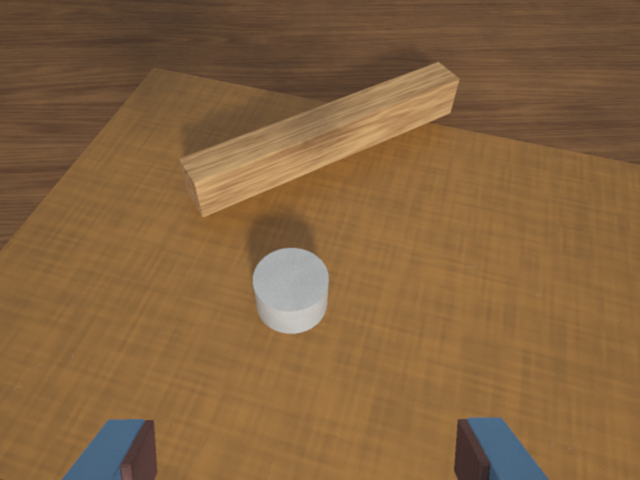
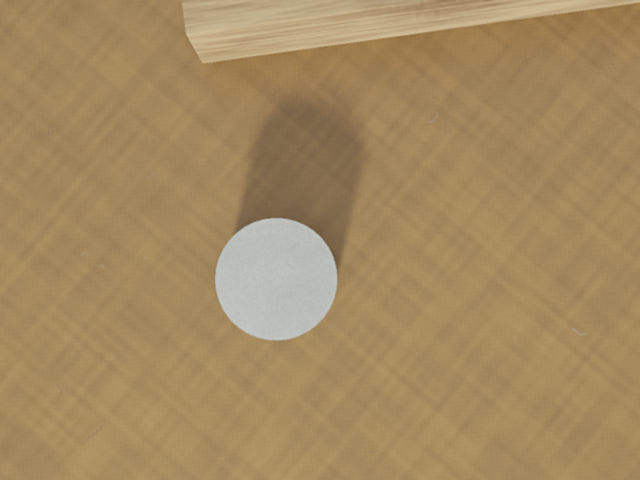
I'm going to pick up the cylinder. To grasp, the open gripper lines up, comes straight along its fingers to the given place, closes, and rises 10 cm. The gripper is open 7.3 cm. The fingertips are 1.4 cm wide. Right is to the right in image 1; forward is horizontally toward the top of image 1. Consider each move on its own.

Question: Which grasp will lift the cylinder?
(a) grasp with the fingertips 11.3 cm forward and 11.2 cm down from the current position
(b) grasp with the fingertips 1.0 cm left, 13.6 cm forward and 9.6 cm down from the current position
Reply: (a)
